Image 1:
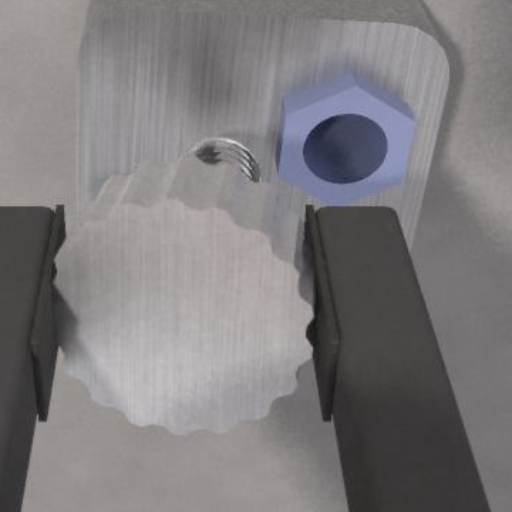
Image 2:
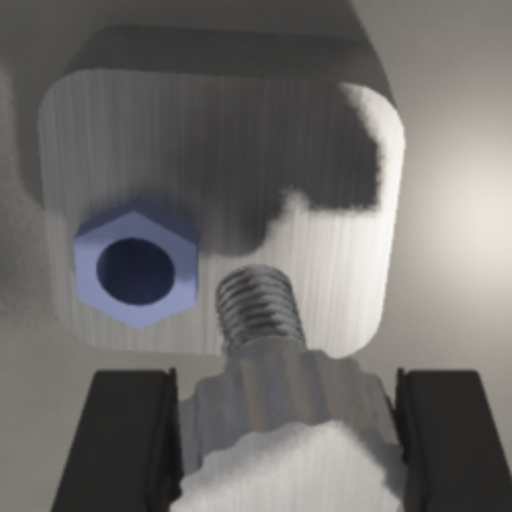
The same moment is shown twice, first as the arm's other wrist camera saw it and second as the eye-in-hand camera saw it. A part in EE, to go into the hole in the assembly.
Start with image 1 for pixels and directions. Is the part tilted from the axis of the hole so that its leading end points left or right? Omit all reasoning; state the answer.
right
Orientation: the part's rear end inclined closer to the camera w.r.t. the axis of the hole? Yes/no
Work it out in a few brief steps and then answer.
Leading end at [220, 173]
30 mm back along its center line: [196, 254]
If it were straight, that would be at [226, 283]
The difference has a component of 29.1 px closer to the camera
At about 4.87 px/mm, that's 29.1 / 4.87 = 6.0 mm
Its rear end leans asin(6.0 / 30) = 12° that way, so its leading end points farther from the camera
Final answer: yes
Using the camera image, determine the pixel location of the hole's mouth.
[345, 149]
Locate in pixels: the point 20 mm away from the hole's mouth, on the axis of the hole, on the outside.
[362, 213]
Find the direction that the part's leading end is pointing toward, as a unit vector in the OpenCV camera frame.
[0.16, -0.33, 0.93]
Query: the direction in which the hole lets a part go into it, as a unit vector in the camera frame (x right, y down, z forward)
[0.00, -0.49, 0.87]
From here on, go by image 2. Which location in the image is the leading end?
[253, 292]
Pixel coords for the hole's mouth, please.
[135, 272]
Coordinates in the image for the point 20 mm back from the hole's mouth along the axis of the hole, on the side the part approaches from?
[119, 327]
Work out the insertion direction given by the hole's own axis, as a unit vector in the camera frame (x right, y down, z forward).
[0.00, -0.49, 0.87]
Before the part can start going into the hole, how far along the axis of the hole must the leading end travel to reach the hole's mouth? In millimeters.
7.9 mm
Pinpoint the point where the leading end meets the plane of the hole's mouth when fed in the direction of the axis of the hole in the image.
[254, 272]
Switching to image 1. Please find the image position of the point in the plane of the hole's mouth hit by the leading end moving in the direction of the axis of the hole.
[219, 150]
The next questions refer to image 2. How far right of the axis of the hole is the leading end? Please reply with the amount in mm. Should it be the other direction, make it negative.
24.1
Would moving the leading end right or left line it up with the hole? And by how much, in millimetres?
left, 24.1 mm
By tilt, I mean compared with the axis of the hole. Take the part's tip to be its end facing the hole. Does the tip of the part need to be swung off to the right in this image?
Yes.
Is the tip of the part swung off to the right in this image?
No.
